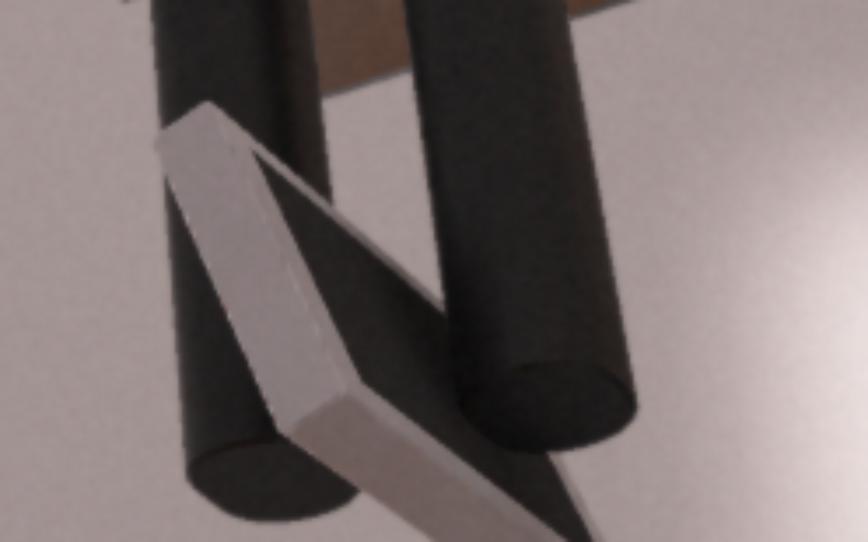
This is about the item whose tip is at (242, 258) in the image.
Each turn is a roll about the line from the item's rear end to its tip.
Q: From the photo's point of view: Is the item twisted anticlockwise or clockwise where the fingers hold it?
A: anticlockwise
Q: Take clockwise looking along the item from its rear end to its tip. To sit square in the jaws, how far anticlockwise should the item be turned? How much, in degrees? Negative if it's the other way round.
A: 18
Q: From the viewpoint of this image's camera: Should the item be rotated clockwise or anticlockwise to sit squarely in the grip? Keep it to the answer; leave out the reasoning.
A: clockwise
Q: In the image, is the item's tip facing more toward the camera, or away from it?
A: toward
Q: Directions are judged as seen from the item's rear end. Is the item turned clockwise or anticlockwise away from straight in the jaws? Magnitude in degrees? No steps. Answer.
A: clockwise, 18°
